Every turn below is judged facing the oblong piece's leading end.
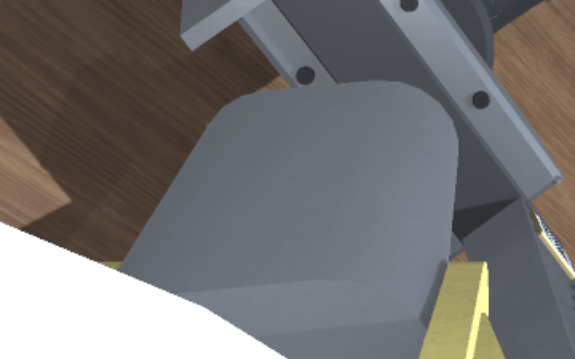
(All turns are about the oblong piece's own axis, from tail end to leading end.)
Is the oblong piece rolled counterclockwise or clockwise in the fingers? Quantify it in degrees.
3.8° clockwise
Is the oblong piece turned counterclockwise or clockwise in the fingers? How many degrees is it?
3.8° clockwise
